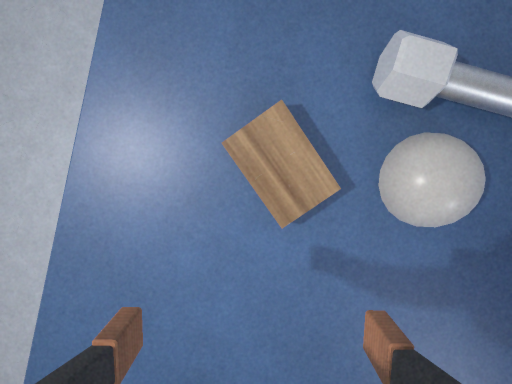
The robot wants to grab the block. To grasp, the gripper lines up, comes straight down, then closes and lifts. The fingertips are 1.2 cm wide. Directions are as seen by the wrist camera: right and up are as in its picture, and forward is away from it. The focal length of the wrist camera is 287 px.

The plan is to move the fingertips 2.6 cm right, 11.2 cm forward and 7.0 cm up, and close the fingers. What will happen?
A finger hits the block on the way in.

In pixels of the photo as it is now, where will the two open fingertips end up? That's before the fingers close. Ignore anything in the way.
(237, 163) and (343, 164)
